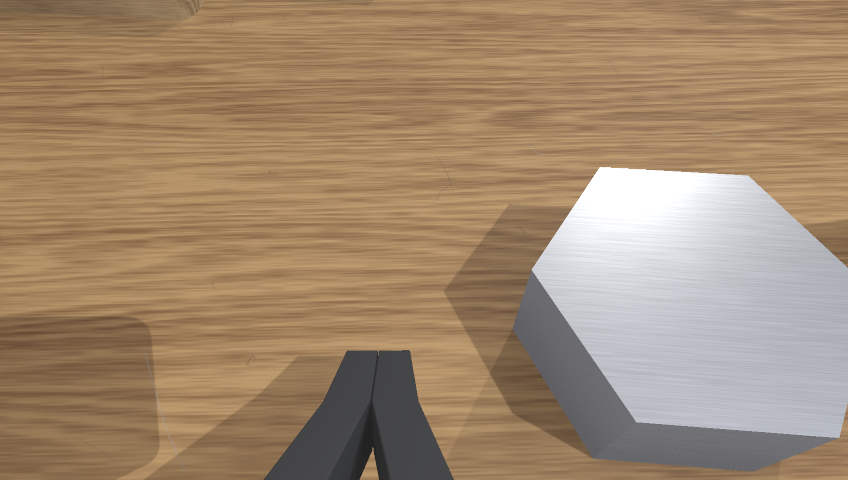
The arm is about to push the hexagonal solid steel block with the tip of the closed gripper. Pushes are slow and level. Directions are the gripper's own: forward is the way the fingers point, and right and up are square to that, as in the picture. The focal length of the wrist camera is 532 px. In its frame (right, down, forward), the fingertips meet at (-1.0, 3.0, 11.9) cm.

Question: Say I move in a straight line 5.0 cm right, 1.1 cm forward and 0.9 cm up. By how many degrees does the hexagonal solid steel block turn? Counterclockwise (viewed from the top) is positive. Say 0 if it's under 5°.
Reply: 0
